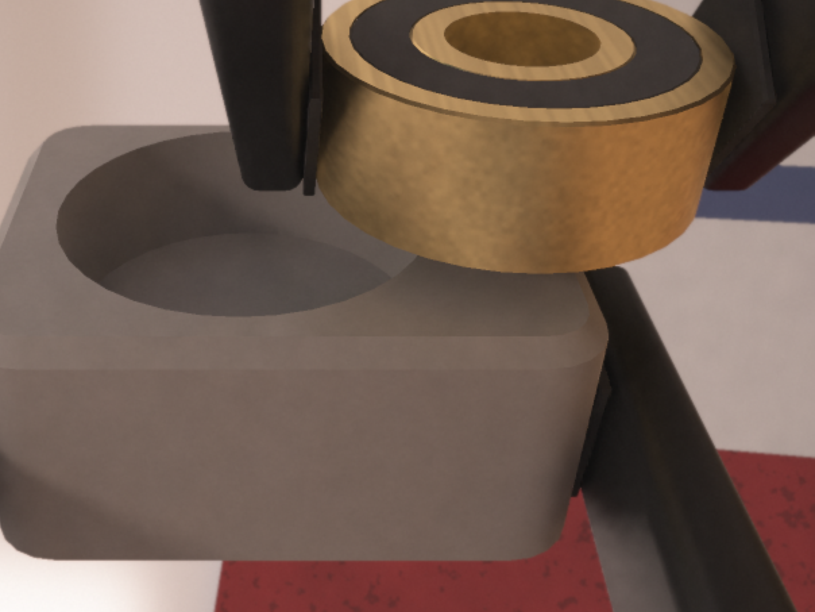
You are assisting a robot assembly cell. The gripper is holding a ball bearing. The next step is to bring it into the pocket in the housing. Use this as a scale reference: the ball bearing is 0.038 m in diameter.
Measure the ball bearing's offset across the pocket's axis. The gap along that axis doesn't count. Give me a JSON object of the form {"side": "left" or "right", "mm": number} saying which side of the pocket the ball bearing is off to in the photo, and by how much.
{"side": "right", "mm": 26.2}
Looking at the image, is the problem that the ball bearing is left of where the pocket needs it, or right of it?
It's right of it.
